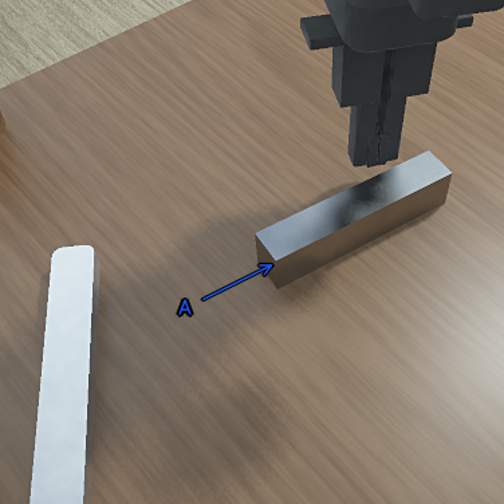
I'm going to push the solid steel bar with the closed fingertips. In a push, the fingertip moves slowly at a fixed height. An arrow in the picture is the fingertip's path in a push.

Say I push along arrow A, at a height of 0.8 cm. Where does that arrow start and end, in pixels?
From [202, 299] to [271, 265]

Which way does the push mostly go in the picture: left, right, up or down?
right

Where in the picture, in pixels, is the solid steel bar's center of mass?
[356, 217]

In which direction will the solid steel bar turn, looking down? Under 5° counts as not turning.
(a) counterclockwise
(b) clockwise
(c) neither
c
